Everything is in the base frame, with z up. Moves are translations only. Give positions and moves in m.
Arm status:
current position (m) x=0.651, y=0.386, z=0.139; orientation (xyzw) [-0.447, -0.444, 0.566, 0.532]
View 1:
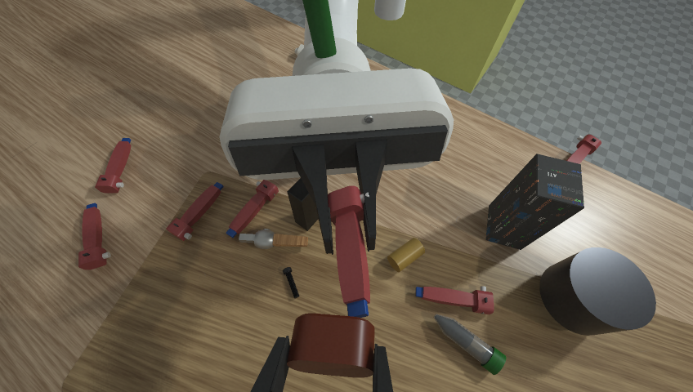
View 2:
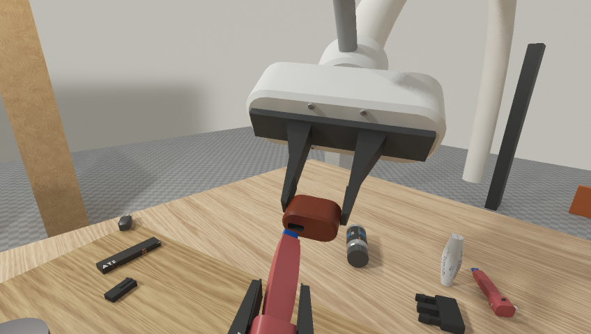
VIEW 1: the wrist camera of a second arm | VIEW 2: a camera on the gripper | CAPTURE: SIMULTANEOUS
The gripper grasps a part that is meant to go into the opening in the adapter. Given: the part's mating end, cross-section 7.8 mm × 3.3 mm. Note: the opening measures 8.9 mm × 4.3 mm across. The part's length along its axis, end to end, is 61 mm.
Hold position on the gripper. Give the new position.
x=0.651, y=0.386, z=0.139

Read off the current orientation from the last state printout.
[-0.447, -0.444, 0.566, 0.532]
